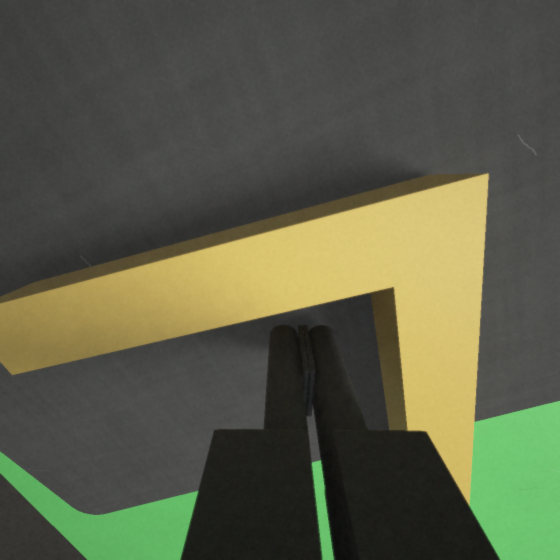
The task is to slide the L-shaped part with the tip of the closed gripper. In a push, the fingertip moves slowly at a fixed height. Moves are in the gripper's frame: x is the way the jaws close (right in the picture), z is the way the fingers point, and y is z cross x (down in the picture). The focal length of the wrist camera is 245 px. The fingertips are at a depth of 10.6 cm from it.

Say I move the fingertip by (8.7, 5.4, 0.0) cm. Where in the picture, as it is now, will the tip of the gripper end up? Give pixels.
(464, 431)

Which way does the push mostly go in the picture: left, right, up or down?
right

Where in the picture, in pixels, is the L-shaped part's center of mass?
(320, 335)

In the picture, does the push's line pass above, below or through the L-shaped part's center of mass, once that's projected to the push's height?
Below it

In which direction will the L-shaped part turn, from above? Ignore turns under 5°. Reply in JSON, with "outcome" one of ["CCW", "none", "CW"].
{"outcome": "CCW"}

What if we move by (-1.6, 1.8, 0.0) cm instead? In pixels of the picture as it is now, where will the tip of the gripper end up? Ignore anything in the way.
(265, 376)

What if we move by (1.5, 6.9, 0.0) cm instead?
(323, 449)
